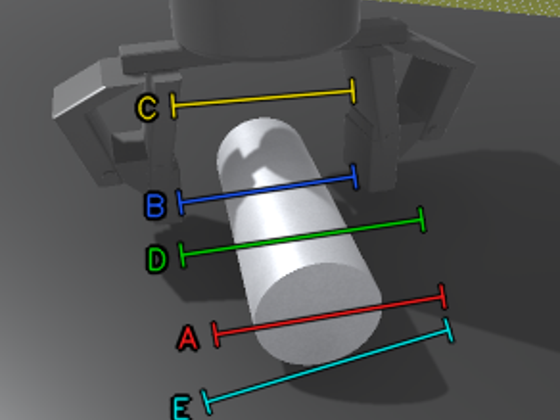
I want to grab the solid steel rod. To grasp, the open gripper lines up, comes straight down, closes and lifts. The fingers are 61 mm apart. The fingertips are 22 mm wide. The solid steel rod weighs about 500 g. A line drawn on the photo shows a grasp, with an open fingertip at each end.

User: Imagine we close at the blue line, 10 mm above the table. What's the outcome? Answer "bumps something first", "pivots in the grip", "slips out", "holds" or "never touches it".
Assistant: holds
